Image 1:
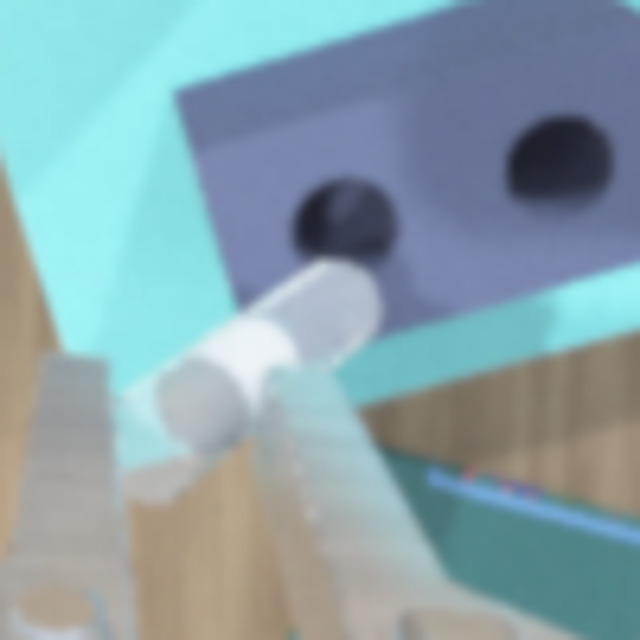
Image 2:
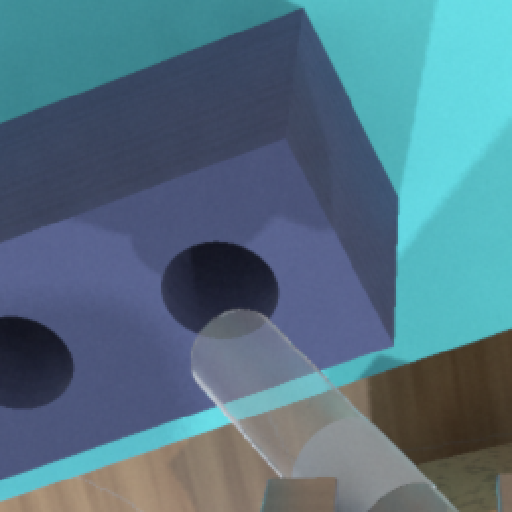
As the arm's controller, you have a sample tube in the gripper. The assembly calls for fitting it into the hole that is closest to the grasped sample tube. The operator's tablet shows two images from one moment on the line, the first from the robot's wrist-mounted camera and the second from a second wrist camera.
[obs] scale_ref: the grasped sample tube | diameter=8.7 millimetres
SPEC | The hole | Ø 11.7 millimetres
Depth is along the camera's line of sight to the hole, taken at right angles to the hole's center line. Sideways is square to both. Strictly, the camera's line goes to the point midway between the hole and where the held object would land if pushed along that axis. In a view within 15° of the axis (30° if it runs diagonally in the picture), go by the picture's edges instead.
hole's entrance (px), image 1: x=345, y=230
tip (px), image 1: x=341, y=301
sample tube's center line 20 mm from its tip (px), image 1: x=255, y=365
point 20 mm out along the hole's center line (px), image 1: x=384, y=298
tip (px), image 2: x=229, y=347
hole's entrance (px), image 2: x=220, y=291
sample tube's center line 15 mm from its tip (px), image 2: x=307, y=430
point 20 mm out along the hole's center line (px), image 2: x=198, y=414
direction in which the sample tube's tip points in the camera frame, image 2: [-0.54, -0.41, 0.73]
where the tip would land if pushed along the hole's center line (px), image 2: x=242, y=266
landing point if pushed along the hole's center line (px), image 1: x=318, y=254
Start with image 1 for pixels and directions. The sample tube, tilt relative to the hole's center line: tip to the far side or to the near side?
far side
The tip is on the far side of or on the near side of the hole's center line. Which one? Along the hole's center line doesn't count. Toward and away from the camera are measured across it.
far side
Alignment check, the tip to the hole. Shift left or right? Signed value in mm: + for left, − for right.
-3.6
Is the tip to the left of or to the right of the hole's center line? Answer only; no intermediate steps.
left
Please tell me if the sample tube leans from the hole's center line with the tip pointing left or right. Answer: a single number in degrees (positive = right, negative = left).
+27
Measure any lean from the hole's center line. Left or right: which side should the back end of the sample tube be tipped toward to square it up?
Right
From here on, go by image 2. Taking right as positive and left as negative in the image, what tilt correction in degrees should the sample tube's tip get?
31°
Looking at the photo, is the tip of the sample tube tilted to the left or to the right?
To the left.
